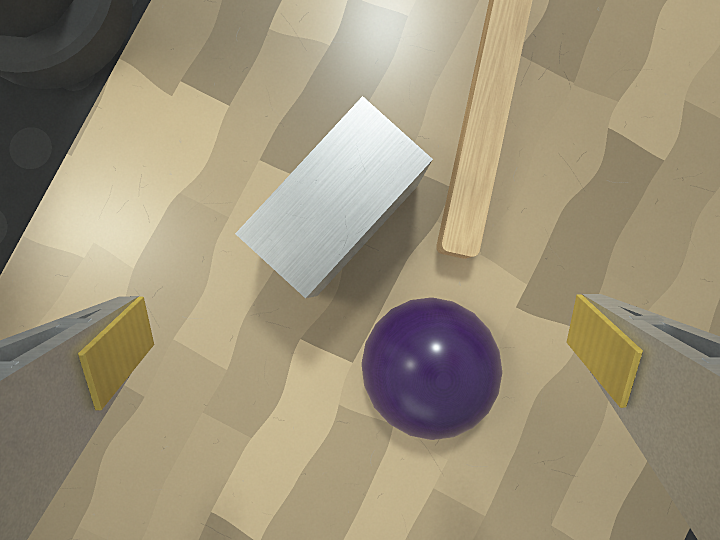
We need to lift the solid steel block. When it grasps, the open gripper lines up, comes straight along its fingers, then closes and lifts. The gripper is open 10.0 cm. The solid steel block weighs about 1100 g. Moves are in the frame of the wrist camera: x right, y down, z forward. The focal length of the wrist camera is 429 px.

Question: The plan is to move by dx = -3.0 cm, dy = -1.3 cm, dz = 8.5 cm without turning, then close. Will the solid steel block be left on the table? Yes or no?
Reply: Yes

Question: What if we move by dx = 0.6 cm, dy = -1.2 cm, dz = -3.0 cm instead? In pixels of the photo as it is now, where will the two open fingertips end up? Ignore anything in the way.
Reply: (94, 272) and (695, 269)

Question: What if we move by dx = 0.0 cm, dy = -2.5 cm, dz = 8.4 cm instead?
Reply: (245, 240) and (475, 239)
